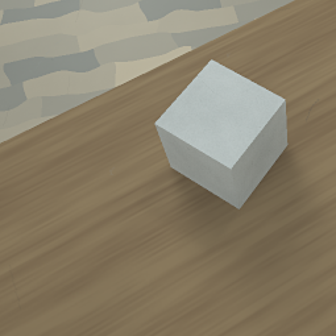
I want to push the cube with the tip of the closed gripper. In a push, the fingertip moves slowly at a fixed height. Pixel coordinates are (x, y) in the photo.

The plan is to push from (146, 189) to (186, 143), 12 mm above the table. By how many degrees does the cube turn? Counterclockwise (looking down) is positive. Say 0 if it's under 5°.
-25
